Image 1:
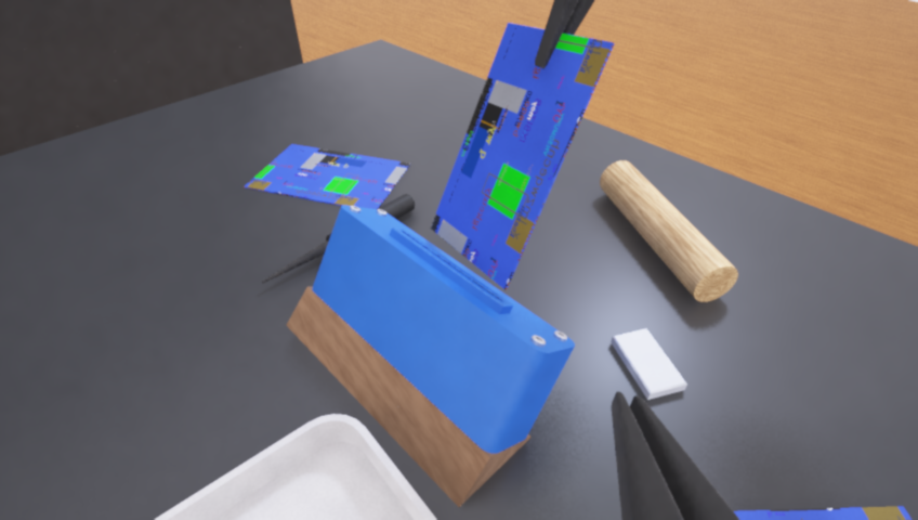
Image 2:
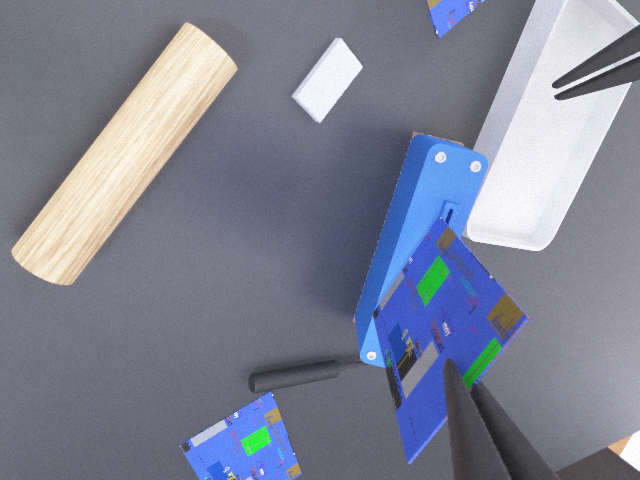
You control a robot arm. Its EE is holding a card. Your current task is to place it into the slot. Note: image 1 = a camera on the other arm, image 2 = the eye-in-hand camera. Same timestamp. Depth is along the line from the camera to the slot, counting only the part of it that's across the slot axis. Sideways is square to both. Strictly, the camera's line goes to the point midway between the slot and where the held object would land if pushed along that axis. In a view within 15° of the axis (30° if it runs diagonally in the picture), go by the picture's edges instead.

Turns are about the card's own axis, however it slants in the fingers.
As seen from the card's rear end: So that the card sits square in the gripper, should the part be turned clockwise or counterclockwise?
counterclockwise
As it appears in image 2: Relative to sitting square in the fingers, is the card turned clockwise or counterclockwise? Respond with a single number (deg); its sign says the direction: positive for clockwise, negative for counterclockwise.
14
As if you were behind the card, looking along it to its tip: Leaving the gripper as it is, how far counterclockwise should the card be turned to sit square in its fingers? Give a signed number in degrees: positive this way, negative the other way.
14
